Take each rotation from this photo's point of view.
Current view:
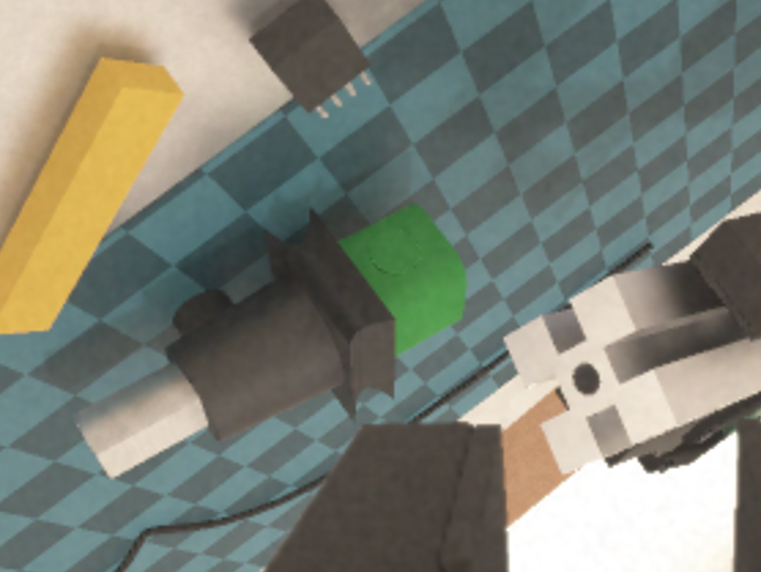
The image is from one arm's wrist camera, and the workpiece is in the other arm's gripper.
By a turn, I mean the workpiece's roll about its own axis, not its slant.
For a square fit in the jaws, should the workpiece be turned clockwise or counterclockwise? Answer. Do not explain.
Counterclockwise
